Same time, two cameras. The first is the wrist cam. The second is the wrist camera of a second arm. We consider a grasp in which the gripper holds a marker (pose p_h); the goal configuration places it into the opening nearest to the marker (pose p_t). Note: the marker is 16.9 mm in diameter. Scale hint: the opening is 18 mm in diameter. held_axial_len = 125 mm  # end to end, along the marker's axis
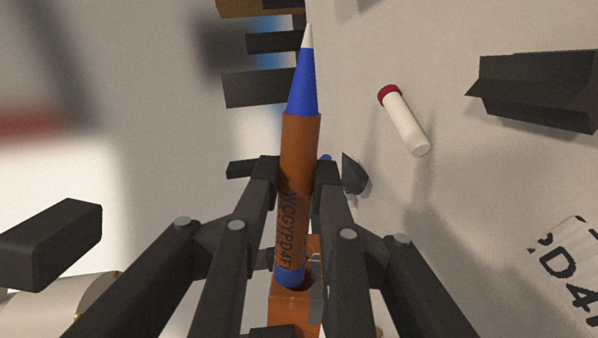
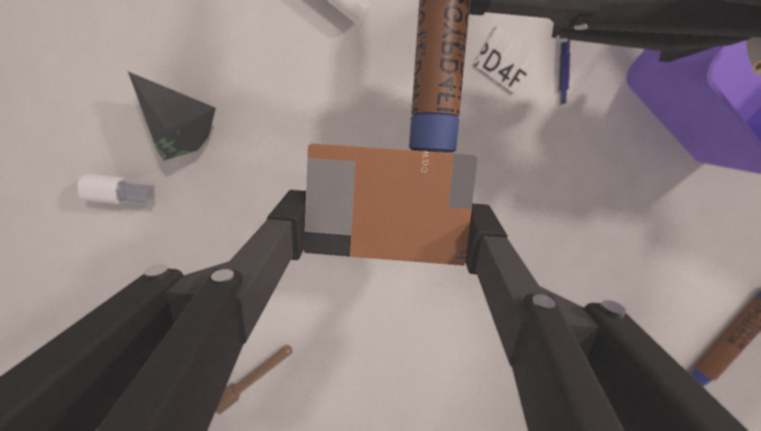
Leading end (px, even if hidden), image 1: [288, 276]
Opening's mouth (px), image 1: [297, 277]
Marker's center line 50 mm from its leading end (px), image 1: [295, 197]
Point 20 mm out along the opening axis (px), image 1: [300, 248]
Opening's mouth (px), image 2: [428, 152]
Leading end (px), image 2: [432, 151]
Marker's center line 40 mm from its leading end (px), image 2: [442, 30]
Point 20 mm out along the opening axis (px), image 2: [434, 95]
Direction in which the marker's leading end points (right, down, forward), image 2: [-0.06, 0.98, 0.17]
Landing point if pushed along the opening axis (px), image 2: [432, 152]
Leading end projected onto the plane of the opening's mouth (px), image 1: [288, 277]
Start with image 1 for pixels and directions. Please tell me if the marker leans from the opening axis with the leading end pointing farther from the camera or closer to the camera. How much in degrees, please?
Closer, 1°
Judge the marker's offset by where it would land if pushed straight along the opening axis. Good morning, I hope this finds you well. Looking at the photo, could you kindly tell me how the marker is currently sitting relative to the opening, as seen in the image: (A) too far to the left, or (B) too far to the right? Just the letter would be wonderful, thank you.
A
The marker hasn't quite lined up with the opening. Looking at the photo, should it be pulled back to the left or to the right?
It should be pulled back to the right.
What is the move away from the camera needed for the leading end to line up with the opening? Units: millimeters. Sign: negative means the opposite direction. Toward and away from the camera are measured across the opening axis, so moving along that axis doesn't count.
+0.8
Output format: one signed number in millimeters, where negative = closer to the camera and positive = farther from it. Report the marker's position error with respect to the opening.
-0.8
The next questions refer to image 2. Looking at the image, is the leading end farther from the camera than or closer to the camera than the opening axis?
Closer
